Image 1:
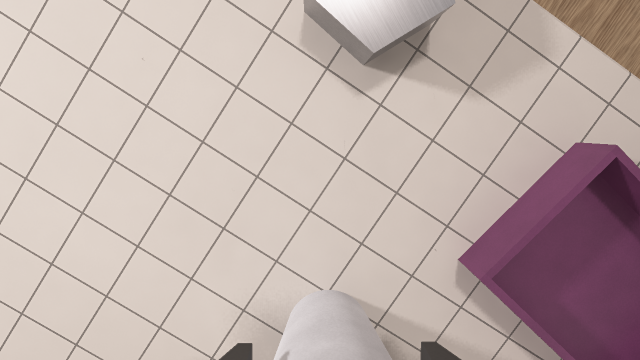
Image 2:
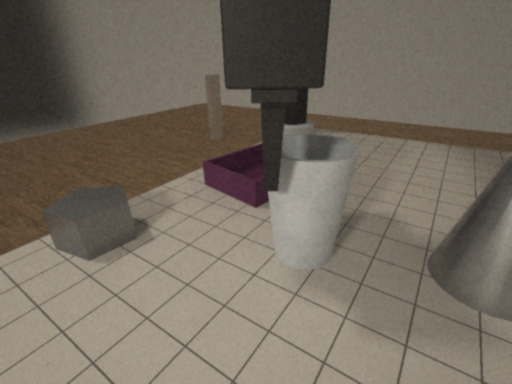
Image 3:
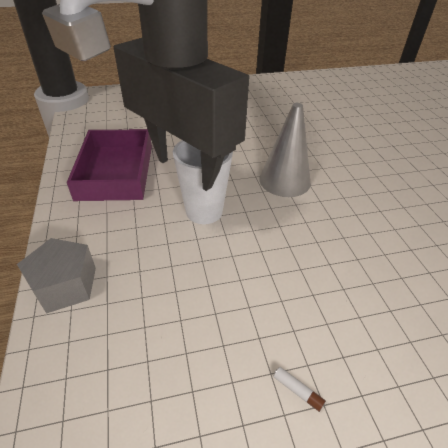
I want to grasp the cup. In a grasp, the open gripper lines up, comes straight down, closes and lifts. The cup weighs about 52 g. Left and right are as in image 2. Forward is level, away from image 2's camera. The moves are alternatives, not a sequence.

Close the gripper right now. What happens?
It slips out as the fingers close.

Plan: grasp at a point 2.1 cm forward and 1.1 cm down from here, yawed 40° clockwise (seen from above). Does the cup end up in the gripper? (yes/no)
no
